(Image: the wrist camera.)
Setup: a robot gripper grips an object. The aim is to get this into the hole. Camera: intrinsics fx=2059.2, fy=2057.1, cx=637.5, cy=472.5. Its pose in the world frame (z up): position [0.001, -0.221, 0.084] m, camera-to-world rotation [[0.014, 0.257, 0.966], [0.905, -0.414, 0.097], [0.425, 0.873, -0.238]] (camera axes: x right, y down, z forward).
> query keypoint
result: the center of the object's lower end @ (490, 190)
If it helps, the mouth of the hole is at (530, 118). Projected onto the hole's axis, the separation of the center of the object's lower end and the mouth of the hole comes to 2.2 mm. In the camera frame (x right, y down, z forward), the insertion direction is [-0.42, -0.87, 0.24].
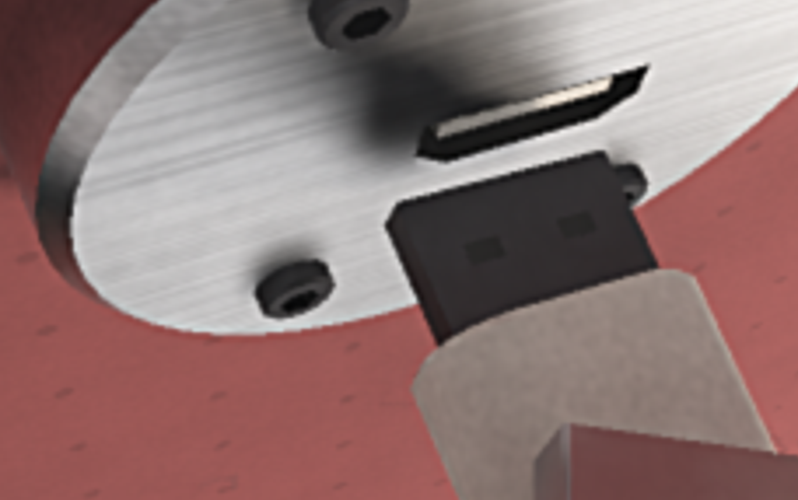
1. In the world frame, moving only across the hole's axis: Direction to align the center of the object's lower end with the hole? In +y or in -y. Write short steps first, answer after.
Move right ≈ 4.0 mm, along [-0.11, 0.99, 0.00]
Move away from the camera ≈ -1.7 mm, along [0.99, 0.11, 0.00]
y: 4.0 × 0.99 + -1.7 × 0.11 = 3.8 mm
=> +y
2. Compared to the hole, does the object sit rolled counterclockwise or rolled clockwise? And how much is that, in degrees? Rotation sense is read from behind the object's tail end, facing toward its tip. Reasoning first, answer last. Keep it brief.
Across its tip, its midline runs from (384, 218) to (590, 164)
Matched to the hole, that would run from (381, 223) to (594, 159)
So it's rolled about 6° clockwise
=> 6° clockwise
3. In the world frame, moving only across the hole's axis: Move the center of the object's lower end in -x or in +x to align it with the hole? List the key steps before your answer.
Move right ≈ 4.0 mm, along [-0.11, 0.99, 0.00]
Move away from the camera ≈ -1.7 mm, along [0.99, 0.11, 0.00]
x: 4.0 × -0.11 + -1.7 × 0.99 = -2.1 mm
=> -x
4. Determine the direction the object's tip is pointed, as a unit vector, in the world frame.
[-0.07, 0.02, -1.00]
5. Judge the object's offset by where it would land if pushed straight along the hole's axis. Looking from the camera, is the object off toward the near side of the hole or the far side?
Far side
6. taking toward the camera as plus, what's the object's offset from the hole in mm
-1.7 mm
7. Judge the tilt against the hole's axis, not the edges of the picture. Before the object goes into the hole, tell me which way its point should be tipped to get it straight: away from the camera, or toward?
Away
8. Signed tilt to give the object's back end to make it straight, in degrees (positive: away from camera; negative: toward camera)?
-4°
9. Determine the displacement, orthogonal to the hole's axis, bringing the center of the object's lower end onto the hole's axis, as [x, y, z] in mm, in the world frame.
[-2.1, 3.8, 0.0]
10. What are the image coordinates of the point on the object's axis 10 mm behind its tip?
(558, 340)
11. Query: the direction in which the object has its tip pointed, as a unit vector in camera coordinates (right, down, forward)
[-0.41, -0.90, 0.17]
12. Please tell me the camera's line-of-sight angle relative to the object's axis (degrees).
71
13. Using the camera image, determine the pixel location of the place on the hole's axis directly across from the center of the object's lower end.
(546, 150)
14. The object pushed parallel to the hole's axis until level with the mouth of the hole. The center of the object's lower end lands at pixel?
(474, 159)
